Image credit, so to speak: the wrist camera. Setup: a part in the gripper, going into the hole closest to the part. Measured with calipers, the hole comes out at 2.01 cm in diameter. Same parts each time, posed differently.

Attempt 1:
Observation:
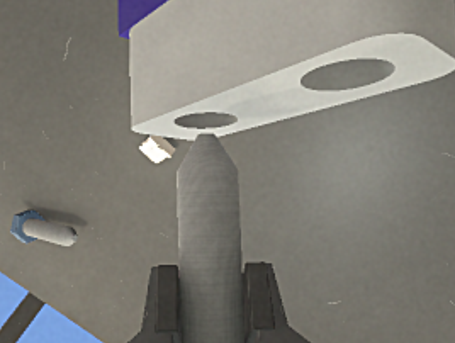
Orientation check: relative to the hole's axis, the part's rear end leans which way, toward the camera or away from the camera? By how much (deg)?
0 degrees

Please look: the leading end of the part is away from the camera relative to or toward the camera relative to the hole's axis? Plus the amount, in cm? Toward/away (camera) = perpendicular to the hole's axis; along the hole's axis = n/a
0.00 cm

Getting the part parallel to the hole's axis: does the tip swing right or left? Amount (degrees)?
0 degrees
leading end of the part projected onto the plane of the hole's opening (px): (205, 121)
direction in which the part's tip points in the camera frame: [-0.03, -1.00, 0.06]

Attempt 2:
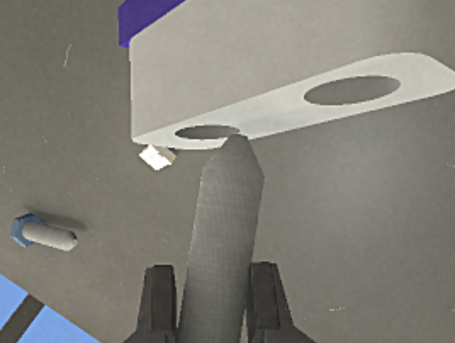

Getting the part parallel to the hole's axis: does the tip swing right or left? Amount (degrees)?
11 degrees left
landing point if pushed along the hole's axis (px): (239, 132)
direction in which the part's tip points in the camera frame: [0.16, -0.99, 0.06]

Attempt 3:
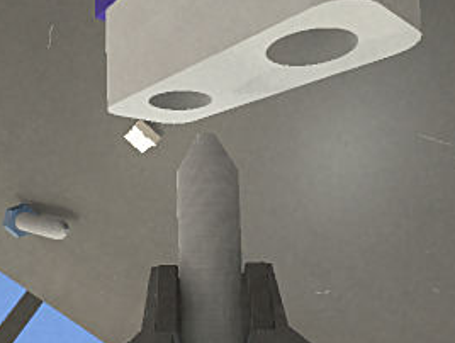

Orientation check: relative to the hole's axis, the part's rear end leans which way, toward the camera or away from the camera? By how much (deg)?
0 degrees

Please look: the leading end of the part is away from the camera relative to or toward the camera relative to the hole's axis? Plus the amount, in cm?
0.04 cm away

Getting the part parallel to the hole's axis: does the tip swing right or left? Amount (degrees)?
0 degrees
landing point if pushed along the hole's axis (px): (205, 100)
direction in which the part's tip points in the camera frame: [-0.03, -1.00, 0.06]
